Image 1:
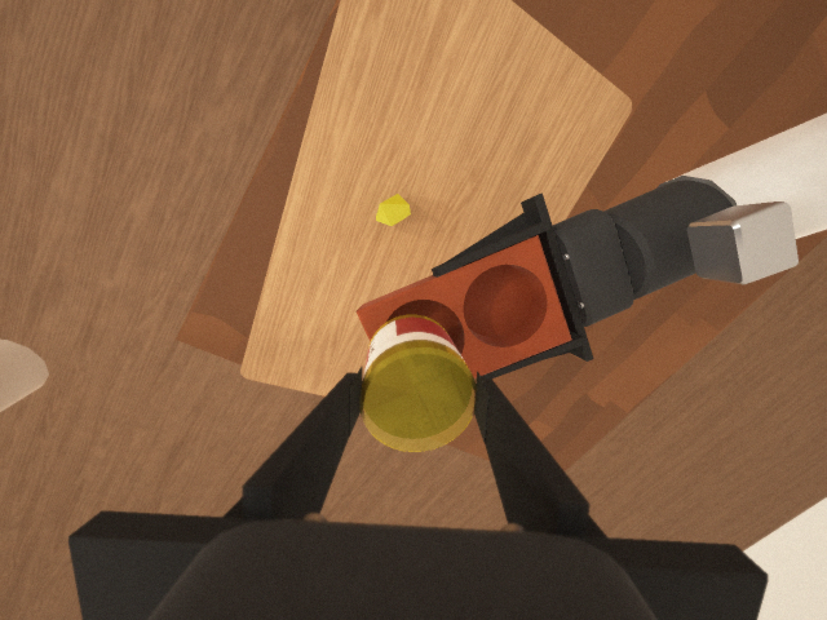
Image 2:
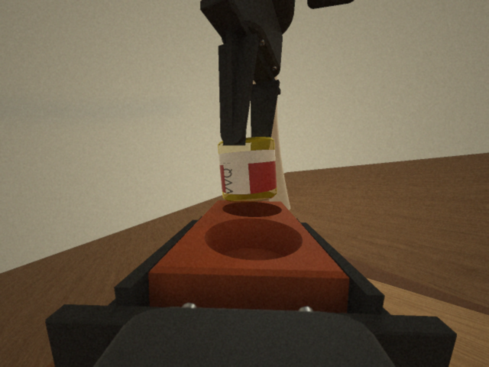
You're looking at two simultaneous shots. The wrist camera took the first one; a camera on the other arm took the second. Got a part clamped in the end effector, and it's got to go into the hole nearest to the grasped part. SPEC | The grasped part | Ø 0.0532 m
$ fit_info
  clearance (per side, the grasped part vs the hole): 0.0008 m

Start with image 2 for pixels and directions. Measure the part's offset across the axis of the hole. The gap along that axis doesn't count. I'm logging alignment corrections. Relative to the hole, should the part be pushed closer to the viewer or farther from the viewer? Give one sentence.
It should be pushed closer to the viewer.

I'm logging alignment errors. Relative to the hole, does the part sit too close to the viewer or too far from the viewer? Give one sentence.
It sits too far from the viewer.

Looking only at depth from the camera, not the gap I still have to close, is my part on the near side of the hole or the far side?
It's on the far side.

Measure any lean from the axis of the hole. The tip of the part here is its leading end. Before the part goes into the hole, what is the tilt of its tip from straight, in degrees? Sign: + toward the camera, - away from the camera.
-3.1°

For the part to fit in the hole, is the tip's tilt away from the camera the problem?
Yes

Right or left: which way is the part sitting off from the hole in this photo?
left

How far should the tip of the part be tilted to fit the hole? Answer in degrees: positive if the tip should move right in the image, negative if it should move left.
-5.3°

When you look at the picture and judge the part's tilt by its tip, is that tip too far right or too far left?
The tip is too far right.
